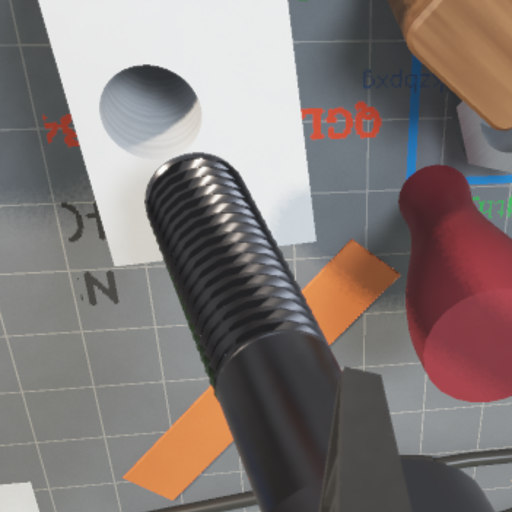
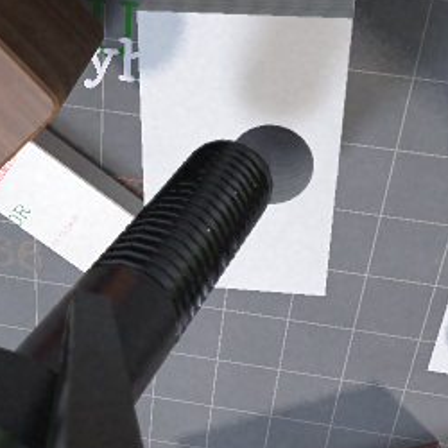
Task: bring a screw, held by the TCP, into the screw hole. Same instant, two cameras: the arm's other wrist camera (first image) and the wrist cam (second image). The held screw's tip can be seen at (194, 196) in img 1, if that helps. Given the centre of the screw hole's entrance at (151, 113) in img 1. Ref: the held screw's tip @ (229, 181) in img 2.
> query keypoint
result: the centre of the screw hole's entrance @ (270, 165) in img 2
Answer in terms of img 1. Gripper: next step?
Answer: Tilt the screw's tail end 11.7° to the left, pivoting on its tip. Shift the screw 0.82 cm to the left and 0.57 cm nearer to the camera. Then guide it straight in.
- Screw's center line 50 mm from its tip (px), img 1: (266, 354)
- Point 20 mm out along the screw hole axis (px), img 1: (150, 159)
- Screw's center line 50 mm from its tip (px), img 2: (138, 298)
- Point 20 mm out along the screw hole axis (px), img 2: (262, 207)
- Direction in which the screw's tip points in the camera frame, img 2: [0.36, -0.54, 0.76]
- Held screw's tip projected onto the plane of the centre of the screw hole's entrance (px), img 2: (241, 135)
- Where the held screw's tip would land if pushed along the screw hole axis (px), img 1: (192, 142)
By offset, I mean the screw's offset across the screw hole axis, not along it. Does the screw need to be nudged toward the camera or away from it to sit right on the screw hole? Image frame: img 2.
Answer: Away from it
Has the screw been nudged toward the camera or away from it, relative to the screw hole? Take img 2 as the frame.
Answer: Toward it
